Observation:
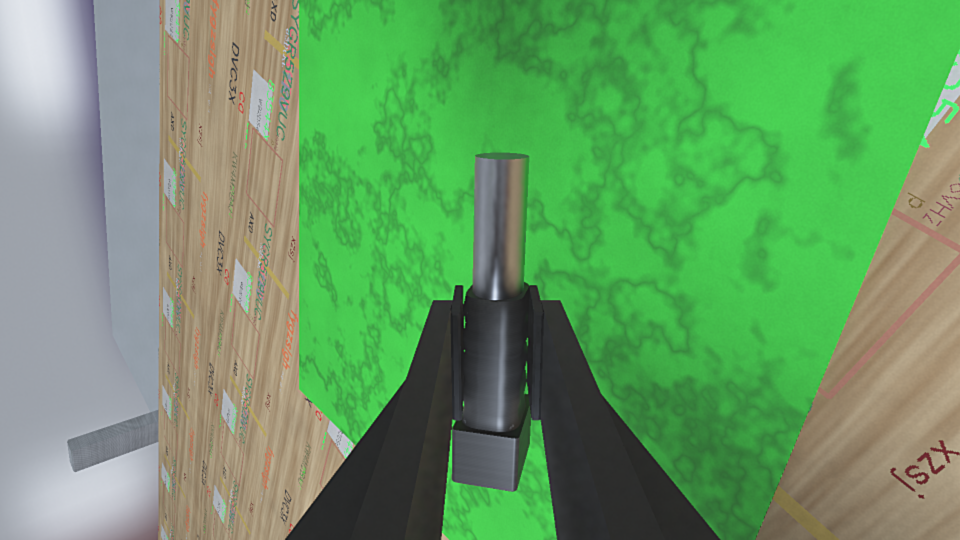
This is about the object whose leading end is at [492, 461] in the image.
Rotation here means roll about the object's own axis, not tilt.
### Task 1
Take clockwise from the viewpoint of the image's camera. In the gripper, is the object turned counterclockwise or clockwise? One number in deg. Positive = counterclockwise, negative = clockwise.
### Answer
-13
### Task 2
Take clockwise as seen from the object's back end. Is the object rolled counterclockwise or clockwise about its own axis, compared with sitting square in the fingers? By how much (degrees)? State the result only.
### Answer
clockwise, 13°
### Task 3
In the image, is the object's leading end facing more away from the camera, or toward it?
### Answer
away
